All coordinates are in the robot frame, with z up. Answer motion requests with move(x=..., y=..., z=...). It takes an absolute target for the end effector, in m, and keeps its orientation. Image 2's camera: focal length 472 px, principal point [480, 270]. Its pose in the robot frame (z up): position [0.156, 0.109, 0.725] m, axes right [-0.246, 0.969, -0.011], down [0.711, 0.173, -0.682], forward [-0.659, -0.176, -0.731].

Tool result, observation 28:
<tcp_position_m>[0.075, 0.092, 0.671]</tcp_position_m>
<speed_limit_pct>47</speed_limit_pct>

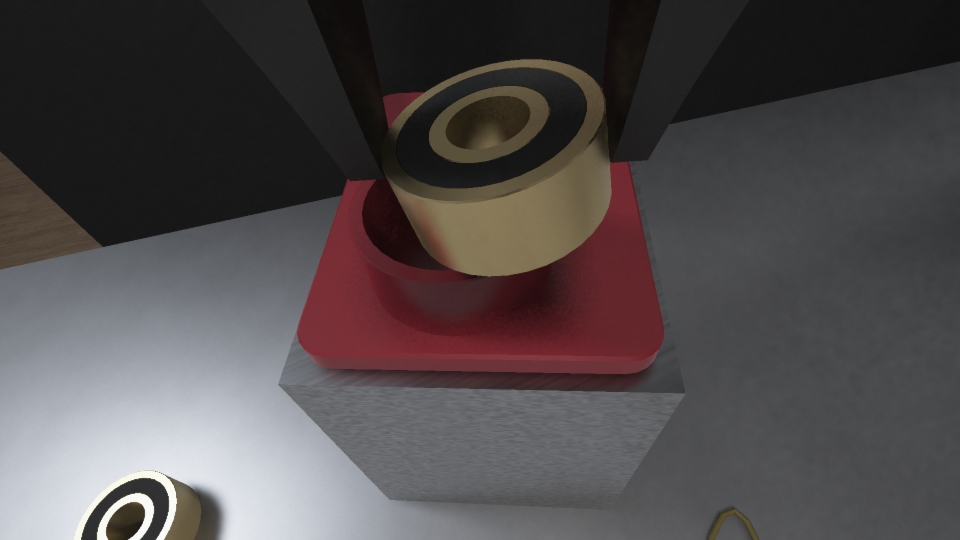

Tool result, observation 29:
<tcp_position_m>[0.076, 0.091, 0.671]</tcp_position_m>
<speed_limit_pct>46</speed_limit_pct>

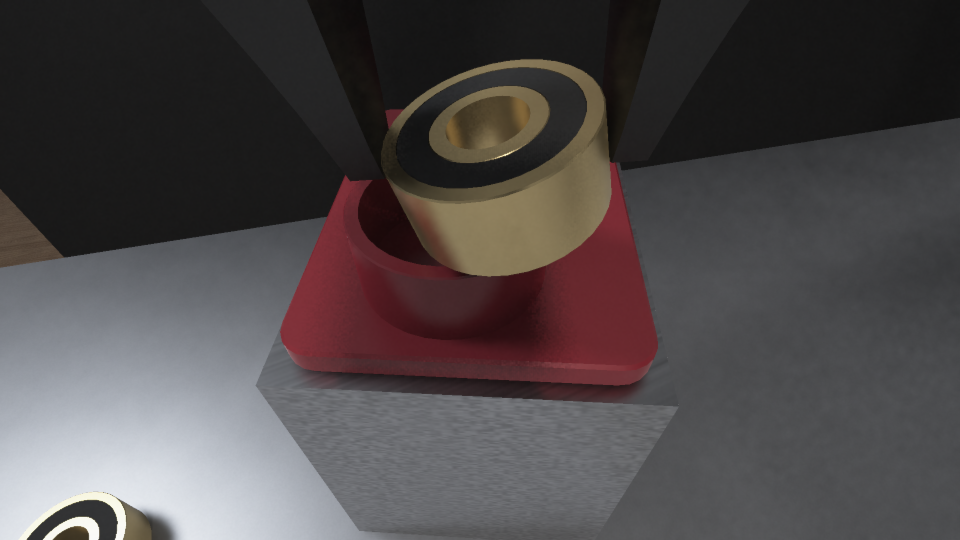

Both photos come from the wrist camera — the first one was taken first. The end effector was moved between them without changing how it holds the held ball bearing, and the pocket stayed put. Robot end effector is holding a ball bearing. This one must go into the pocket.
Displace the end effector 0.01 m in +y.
move(x=0.076, y=0.101, z=0.671)

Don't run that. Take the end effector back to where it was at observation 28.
move(x=0.075, y=0.092, z=0.671)

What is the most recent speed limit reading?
46%
